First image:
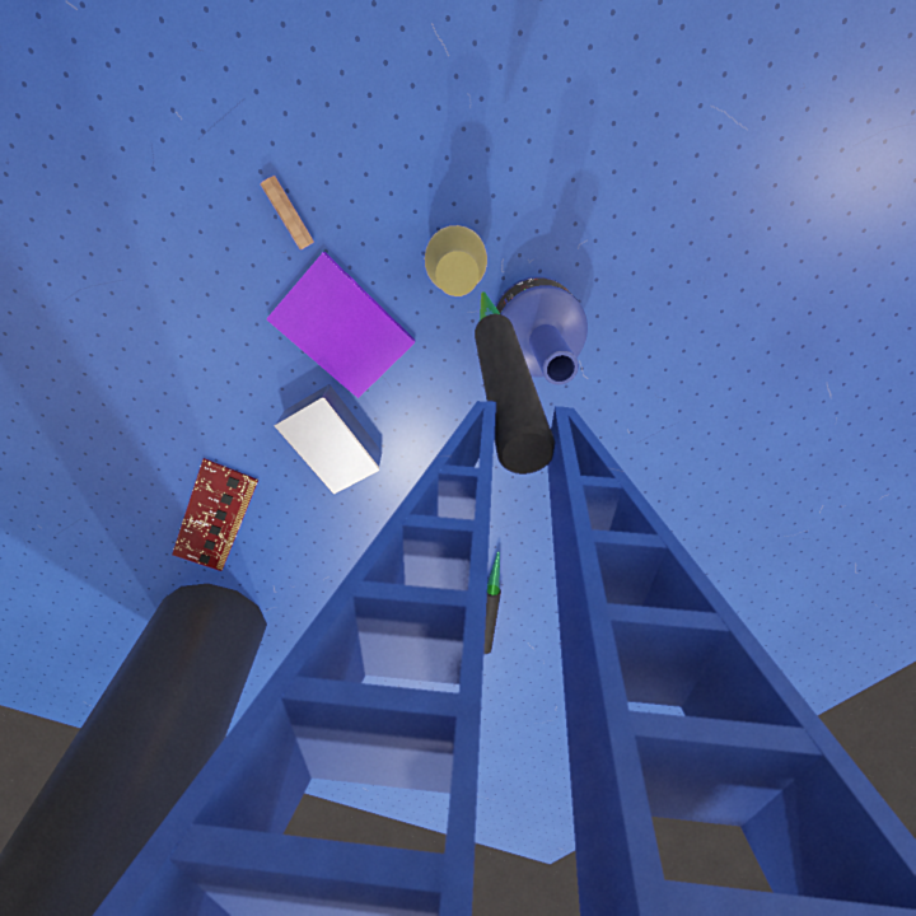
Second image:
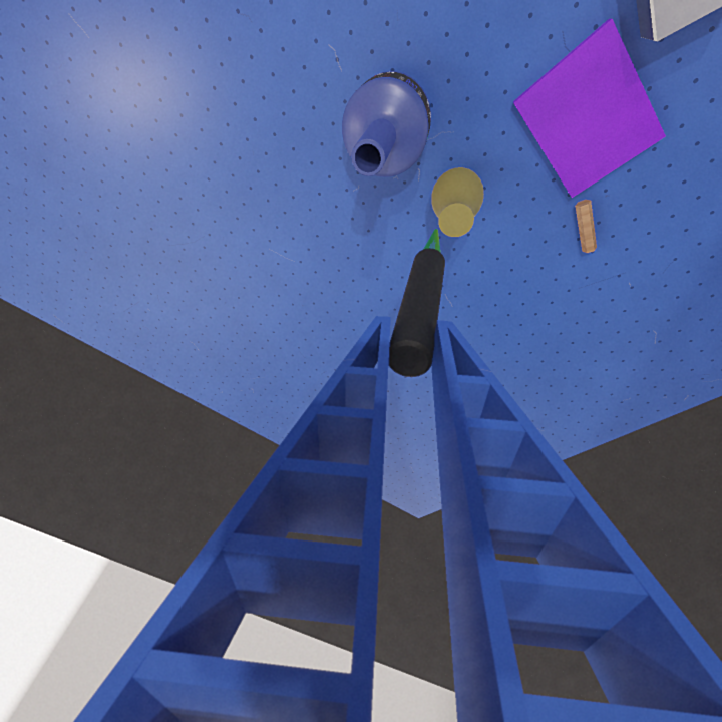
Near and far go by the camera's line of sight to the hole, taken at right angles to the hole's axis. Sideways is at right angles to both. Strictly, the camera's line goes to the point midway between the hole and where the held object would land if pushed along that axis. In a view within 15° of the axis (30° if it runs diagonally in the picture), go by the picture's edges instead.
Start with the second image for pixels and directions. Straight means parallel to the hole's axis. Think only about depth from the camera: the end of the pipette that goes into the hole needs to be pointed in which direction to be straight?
Toward the camera
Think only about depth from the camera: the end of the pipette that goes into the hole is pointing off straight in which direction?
Away from the camera
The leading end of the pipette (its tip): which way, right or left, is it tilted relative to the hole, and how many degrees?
Right, 3°
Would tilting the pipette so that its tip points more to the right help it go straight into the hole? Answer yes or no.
no
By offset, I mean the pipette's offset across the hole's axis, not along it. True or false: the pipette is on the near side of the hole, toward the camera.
False
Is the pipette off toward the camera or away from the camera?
away from the camera
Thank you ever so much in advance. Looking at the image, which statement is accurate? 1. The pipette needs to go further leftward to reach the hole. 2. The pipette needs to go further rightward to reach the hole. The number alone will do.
1
